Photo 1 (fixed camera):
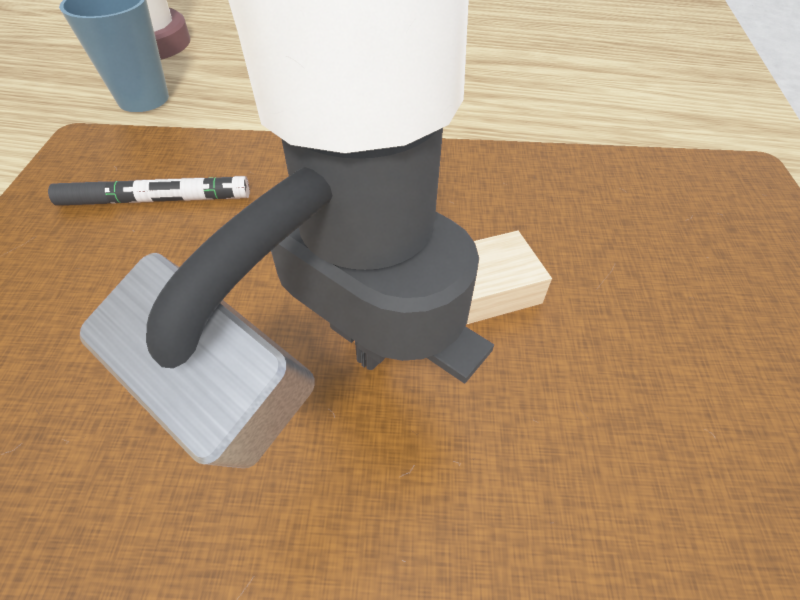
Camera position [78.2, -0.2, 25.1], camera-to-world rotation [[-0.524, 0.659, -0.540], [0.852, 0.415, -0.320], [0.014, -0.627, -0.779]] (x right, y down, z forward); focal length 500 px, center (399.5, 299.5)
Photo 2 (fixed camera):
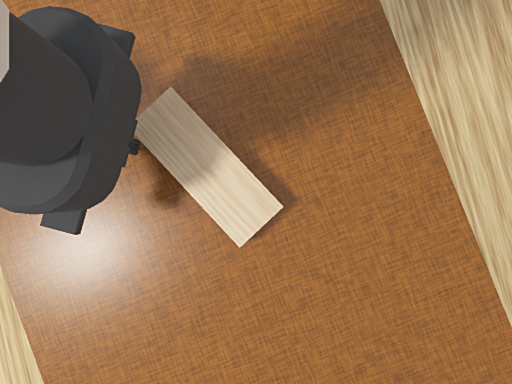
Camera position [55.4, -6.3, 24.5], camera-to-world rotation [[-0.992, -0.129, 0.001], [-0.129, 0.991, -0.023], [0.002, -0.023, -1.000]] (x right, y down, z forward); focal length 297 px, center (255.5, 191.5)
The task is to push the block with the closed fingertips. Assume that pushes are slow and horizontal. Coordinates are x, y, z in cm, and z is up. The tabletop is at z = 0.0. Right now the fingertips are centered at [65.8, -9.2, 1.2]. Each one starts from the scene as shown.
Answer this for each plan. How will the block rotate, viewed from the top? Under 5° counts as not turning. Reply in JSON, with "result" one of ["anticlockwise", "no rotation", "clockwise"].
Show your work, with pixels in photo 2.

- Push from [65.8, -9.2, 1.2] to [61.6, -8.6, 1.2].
Center of mass: [207, 168]
Path: [128, 146] to [181, 160]
Looking along the push, its line passes 0.1 cm left of the center of mass.
The fingertip meets that side 58° from head-on, so it slides along it, and the force ends up left of the center of mass.
That turns it clockwise.
Answer: {"result": "clockwise"}

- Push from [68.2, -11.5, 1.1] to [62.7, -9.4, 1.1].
Center of mass: [207, 168]
Path: [103, 113] to [169, 148]
The line of the push goes through the center of mass.
That leaves almost no lever to turn it.
Answer: {"result": "no rotation"}
